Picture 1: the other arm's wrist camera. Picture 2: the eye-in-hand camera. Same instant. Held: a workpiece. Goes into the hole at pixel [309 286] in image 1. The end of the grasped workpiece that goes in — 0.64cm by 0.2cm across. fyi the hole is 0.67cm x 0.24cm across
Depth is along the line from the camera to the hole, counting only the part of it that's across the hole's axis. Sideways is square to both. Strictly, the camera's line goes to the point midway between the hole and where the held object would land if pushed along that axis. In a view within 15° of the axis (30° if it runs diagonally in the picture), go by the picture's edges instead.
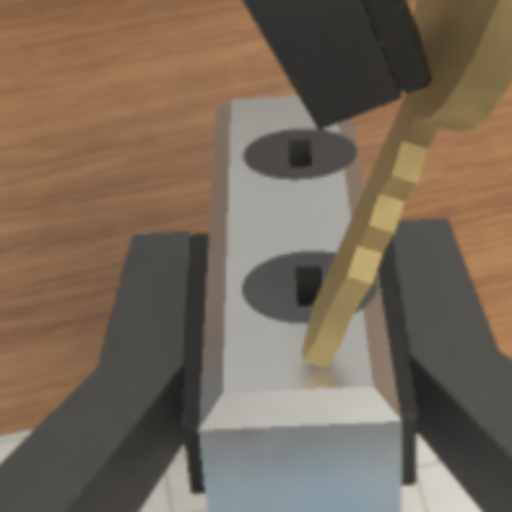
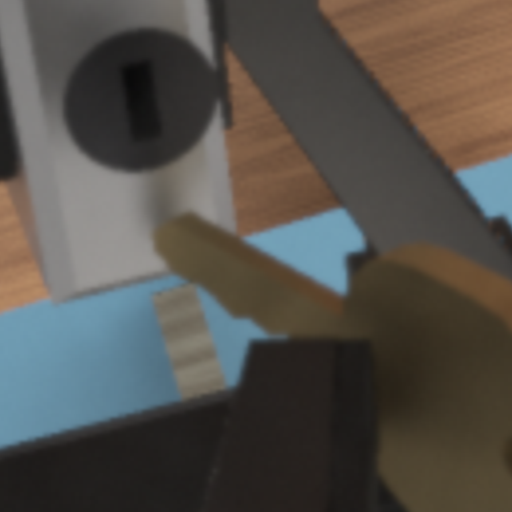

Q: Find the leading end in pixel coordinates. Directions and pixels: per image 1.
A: (313, 358)
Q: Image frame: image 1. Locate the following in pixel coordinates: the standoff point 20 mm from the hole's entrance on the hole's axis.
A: (300, 83)
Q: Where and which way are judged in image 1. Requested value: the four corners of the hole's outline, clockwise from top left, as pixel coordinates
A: (294, 267), (321, 266), (324, 305), (297, 307)
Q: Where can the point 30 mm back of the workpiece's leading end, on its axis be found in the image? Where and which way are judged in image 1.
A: (458, 33)
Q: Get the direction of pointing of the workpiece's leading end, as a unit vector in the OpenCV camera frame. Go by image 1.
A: [-0.32, 0.83, 0.46]
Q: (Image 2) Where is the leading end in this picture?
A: (162, 236)
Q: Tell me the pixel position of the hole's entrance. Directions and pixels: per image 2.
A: (141, 101)
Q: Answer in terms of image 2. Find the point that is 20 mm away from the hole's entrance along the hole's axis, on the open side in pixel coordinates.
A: (208, 222)
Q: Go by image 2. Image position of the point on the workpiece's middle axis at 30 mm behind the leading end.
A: (412, 380)
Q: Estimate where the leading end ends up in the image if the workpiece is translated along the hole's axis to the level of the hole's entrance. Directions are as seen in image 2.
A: (161, 233)
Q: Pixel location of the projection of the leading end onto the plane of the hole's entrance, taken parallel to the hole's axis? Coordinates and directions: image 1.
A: (314, 363)
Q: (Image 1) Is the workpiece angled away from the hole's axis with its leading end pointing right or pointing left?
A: left
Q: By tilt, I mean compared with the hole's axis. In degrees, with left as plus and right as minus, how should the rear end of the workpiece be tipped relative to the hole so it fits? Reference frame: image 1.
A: +22.4°
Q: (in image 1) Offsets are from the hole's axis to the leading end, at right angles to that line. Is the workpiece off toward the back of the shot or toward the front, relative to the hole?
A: Toward the front
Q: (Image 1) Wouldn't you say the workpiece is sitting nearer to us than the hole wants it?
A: Yes
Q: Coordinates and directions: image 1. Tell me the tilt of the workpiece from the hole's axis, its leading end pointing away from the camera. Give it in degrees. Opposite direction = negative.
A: -1.2
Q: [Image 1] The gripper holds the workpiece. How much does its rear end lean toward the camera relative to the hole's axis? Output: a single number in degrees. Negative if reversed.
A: -1.2
